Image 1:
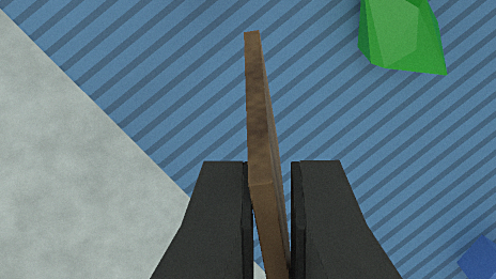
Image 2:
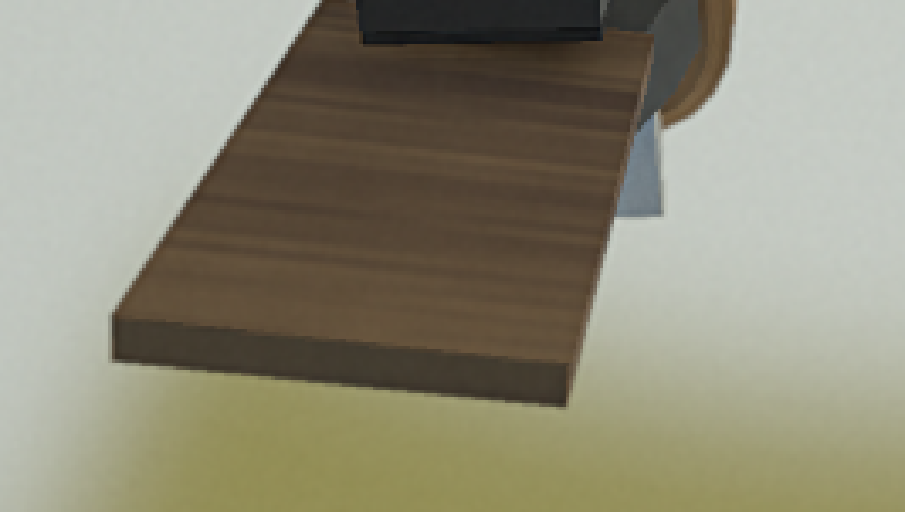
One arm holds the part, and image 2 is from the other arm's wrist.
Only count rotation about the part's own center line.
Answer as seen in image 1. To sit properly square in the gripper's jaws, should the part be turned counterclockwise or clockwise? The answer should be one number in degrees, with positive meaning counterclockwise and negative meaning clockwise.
-8.2
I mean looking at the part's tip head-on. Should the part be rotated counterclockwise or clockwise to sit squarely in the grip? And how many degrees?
8.2° counterclockwise
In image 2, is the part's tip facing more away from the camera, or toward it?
toward
